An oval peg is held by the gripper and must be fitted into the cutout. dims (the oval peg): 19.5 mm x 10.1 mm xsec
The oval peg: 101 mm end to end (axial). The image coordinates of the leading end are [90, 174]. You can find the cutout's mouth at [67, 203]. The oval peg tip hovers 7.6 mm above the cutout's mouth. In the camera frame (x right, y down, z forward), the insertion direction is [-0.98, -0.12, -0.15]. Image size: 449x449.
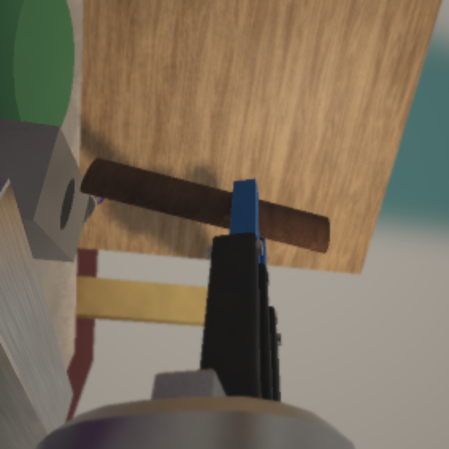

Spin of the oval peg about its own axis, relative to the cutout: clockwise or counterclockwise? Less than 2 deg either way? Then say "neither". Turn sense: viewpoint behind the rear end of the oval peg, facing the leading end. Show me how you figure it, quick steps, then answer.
Across its leading end, its midline runs from [90, 165] to [90, 183]
Matched to the cutout, that would run from [88, 169] to [92, 179]
So it's rolled about 25° clockwise
Answer: Clockwise
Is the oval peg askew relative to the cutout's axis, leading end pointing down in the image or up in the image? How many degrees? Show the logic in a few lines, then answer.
Leading end at [90, 174]
50 mm back along its center line: [210, 205]
If it were straight, that would be at [213, 189]
The difference has a component of 16.2 px down in the image
At about 2.38 px/mm, that's 16.2 / 2.38 = 6.8 mm
Its rear end leans asin(6.8 / 50) = 8° that way, so its leading end points up in the image
Answer: 8 deg up
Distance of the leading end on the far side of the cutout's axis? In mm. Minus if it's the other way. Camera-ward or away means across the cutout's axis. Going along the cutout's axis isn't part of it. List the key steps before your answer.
Leading end at [90, 174], cutout at [67, 203]
Gap along the axis ≈ 7.6 mm
Pushed straight in, it lands at [70, 172]
Its miss has a component of 1.6 px toward the camera
Scale that way ≈ 0.72 px/mm
Offset = 1.6 / 0.72 = 2.2 mm
Answer: -2.2
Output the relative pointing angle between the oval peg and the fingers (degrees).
84
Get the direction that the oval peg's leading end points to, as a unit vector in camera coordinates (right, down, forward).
[-0.96, -0.25, -0.09]
